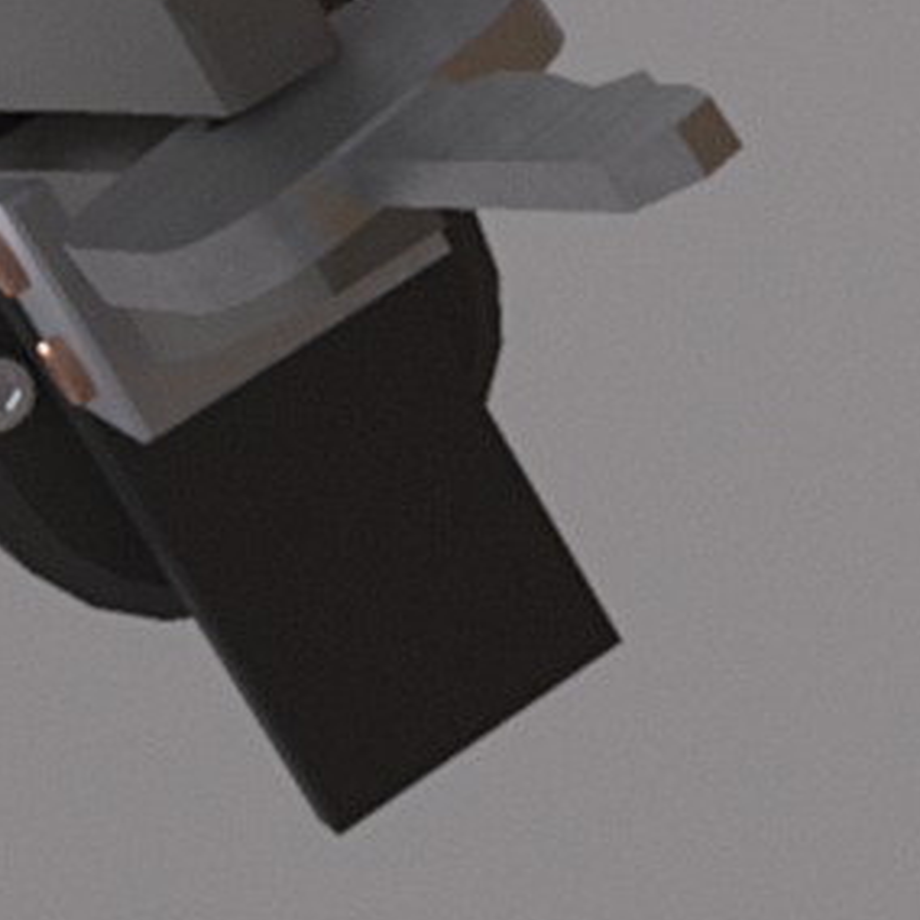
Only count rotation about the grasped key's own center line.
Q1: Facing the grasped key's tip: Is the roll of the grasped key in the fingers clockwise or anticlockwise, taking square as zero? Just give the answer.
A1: anticlockwise
